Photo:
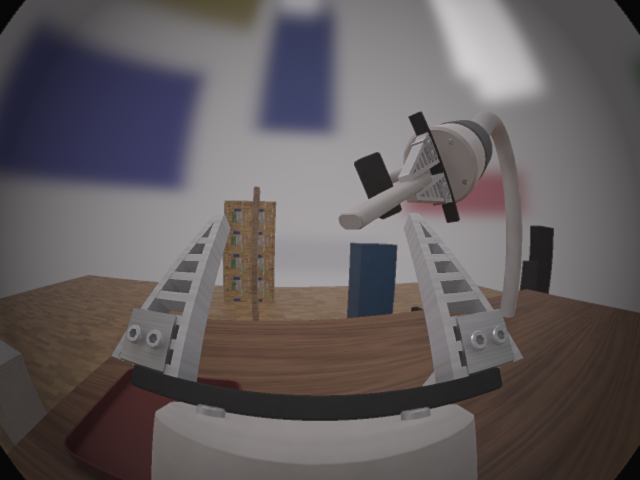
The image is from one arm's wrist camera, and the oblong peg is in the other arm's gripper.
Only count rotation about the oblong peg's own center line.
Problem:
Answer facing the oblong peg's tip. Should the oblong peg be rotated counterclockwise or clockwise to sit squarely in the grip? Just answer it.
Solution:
Counterclockwise
